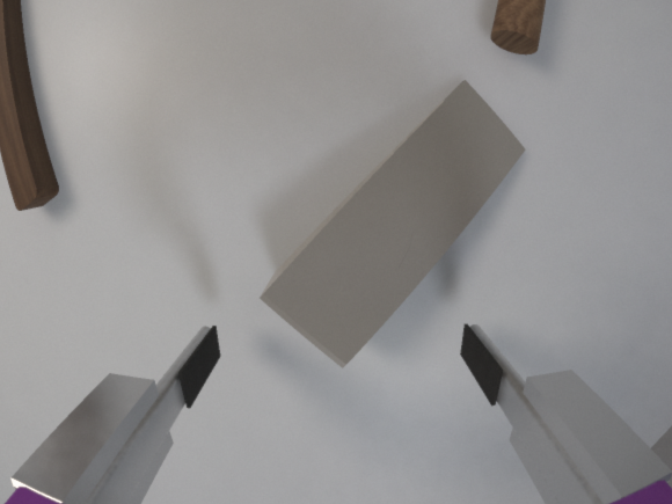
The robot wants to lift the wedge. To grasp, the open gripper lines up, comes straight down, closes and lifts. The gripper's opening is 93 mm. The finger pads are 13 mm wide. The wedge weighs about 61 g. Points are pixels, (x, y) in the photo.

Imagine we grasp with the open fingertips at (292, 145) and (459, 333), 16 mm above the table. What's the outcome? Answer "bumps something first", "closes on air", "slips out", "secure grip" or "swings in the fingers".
secure grip
